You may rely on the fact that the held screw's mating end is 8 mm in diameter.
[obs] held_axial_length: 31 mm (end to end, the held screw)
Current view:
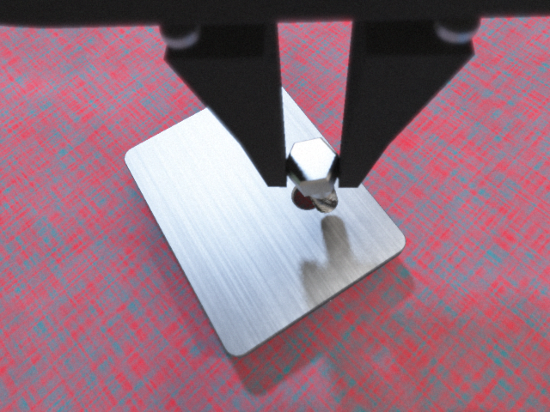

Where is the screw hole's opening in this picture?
[307, 195]

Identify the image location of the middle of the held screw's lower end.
[325, 201]

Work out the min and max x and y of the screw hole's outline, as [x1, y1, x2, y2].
[293, 183, 321, 208]

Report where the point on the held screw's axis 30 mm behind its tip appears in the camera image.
[310, 161]

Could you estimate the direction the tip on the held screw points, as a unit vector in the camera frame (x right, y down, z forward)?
[0.24, 0.35, 0.91]

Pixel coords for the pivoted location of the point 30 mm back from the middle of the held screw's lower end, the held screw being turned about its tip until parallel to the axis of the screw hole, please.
[330, 153]

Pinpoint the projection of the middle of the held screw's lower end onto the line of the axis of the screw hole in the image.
[307, 185]

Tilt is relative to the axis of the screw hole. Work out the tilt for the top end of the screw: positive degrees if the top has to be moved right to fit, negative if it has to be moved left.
+9°

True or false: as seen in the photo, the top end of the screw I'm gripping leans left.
True

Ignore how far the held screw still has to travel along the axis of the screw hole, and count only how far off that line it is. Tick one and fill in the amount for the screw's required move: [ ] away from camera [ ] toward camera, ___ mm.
Away from camera, 5.5 mm

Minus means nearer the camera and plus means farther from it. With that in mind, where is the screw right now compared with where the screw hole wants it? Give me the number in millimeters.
-5.5 mm

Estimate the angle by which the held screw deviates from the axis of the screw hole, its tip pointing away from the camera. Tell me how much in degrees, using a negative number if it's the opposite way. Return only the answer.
4

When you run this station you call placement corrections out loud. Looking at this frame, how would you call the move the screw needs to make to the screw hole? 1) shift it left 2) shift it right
1

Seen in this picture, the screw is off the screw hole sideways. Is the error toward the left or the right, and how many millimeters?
Toward the right, 6.2 mm
